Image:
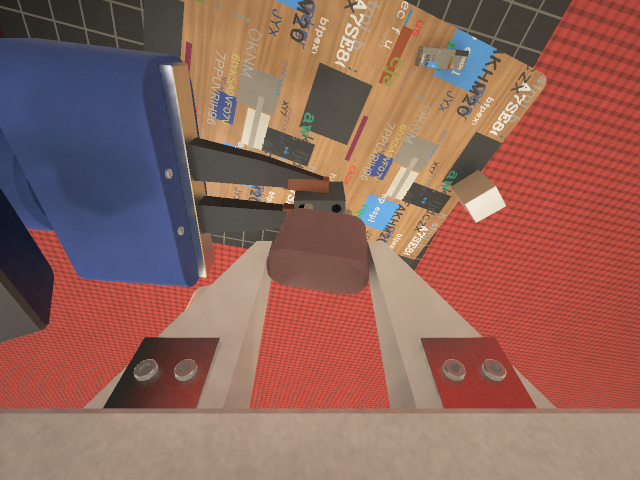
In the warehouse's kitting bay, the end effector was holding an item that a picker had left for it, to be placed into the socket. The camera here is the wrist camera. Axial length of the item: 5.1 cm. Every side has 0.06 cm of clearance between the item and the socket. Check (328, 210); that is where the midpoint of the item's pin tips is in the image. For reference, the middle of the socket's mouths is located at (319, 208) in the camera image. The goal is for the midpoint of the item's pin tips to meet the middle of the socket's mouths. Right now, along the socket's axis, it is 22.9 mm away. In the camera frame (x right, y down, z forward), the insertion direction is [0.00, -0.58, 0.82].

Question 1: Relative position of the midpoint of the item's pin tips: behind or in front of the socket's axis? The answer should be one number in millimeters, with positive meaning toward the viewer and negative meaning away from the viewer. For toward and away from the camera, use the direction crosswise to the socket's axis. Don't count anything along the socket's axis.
12
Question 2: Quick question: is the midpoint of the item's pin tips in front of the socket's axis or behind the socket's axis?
In front
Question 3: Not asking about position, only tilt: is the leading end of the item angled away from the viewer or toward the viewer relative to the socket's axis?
Away
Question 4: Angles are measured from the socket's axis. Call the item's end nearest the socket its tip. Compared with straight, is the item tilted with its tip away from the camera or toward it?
It's tilted with its tip away from the camera.
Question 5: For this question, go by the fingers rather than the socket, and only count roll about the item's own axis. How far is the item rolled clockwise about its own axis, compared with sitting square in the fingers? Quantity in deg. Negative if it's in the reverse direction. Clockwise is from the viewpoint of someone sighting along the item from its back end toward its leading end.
6
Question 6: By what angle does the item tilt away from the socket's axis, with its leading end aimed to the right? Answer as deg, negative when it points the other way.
6
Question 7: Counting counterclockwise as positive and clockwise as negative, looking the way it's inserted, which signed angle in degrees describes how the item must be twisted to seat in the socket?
6°
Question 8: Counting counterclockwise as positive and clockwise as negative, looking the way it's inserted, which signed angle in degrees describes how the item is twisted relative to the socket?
-6°
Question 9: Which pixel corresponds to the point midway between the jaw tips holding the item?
(319, 249)
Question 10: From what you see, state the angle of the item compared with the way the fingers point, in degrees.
7 deg
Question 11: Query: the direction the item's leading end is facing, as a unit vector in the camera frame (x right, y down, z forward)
[0.10, -0.52, 0.85]
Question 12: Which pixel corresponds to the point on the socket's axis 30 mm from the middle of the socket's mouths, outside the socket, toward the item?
(319, 238)
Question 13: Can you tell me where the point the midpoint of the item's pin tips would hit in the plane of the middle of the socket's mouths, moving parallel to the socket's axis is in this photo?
(327, 189)
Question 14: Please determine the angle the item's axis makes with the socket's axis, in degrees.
7 deg
